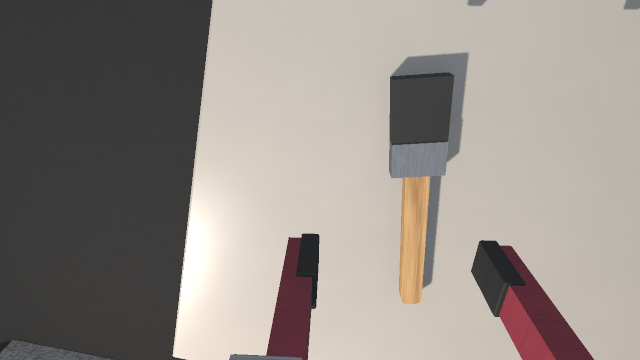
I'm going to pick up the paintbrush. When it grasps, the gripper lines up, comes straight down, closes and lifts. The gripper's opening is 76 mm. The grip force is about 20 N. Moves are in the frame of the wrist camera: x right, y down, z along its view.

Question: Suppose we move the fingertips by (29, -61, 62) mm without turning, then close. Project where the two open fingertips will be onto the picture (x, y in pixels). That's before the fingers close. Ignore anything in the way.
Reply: (362, 139) and (476, 143)

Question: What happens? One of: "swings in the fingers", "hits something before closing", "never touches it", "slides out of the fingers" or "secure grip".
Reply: never touches it
